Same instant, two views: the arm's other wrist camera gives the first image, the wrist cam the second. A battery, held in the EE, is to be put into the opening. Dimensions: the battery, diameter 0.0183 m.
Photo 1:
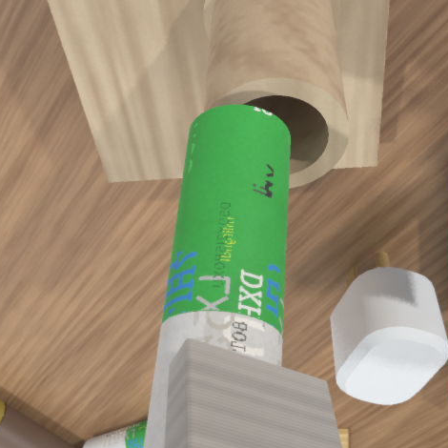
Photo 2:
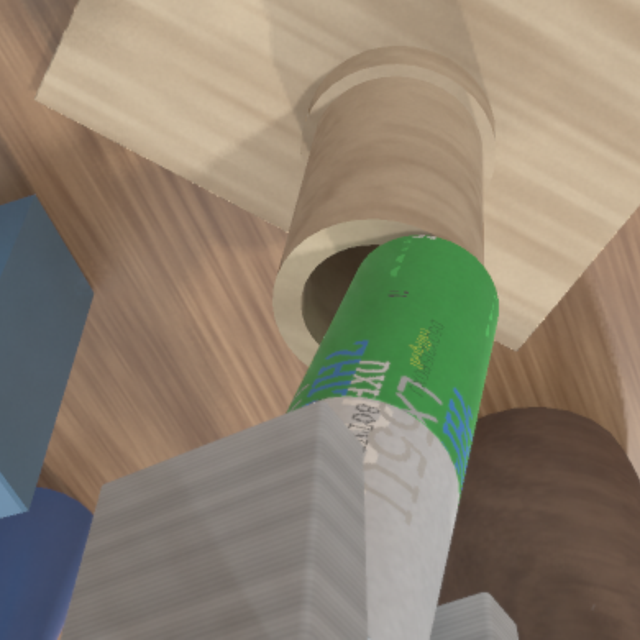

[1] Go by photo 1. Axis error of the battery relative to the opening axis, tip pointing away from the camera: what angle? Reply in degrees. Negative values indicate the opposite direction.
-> -11
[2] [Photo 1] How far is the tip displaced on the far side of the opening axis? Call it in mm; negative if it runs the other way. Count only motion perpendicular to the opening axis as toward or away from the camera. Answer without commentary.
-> -3
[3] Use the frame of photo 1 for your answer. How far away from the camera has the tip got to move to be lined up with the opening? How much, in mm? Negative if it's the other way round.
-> 3
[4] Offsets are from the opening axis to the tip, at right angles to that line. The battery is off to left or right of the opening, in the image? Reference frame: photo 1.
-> Left
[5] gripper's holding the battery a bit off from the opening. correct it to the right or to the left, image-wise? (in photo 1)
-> to the right
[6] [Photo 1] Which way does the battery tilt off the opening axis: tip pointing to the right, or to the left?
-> right
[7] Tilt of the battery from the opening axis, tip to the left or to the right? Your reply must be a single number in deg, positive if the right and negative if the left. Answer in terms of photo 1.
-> 3
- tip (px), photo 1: [239, 136]
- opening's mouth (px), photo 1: [274, 138]
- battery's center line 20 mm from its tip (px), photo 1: [230, 232]
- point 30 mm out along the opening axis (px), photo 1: [278, 265]
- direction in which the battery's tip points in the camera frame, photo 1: [0.11, -0.84, 0.52]
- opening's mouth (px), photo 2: [377, 309]
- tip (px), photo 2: [424, 302]
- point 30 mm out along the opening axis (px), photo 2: [355, 477]
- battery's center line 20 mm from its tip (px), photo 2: [395, 384]
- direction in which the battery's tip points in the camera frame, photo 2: [0.25, -0.35, 0.90]
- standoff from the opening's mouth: 3 mm
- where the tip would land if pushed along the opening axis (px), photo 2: [425, 288]
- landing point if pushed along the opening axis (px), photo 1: [239, 126]
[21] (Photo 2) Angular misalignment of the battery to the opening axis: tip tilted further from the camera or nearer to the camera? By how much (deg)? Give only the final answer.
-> 8 deg further
